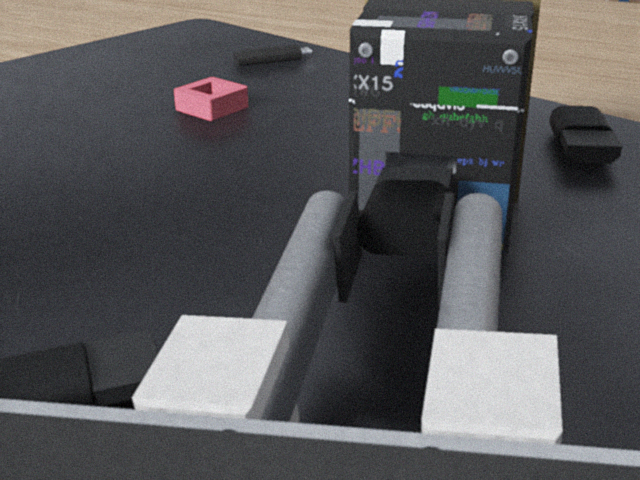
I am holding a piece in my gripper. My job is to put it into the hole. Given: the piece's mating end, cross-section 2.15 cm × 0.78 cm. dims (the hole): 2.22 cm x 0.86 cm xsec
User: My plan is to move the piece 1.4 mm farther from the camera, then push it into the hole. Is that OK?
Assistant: Not yet. That move goes the wrong way. Swing the piece's back end 3 deg farther from the camera, pivoting on its leading end. Turn it 4 deg clockwise, as seen from its back end. Shift the piece 1.4 mm closer to the camera. Then guide it straight in.
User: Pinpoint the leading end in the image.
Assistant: [417, 179]
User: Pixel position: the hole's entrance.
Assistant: [420, 166]
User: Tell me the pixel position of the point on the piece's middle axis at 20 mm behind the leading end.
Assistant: [409, 203]
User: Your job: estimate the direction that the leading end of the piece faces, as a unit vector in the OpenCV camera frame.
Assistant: [0.22, -0.41, 0.88]
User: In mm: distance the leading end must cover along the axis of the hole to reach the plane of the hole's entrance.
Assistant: 6.6 mm
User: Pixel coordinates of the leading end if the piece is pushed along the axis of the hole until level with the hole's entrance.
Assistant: [420, 170]
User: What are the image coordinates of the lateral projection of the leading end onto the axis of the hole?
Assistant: [418, 175]
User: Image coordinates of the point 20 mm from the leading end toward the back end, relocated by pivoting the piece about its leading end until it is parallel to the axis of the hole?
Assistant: [410, 207]
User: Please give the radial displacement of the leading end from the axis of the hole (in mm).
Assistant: 1.4
